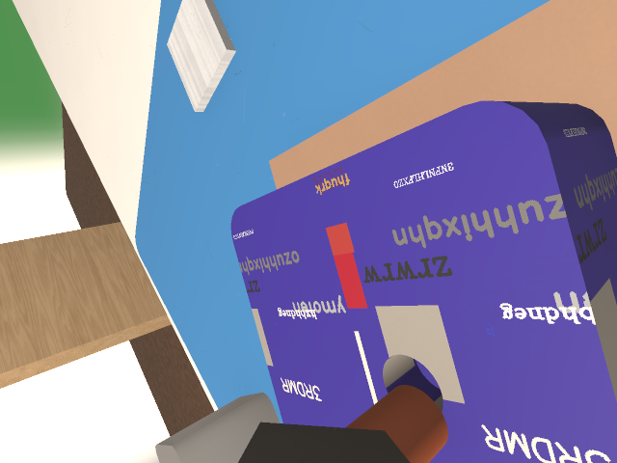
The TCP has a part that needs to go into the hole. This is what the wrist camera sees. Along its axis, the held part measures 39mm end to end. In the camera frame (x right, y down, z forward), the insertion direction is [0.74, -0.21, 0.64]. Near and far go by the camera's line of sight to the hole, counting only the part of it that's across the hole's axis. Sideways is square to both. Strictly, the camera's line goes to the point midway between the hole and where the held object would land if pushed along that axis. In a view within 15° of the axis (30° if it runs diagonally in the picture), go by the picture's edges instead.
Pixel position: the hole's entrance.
[410, 388]

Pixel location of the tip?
[417, 417]

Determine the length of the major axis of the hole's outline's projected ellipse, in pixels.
77 px

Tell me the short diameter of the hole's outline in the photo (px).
47 px

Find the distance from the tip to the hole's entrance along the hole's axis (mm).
1.9 mm

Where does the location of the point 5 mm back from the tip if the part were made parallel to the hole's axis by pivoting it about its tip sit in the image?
[400, 432]

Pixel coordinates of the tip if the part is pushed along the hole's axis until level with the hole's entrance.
[423, 411]

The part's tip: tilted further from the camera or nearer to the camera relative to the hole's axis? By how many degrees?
0°

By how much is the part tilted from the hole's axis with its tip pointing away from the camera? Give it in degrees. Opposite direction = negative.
0
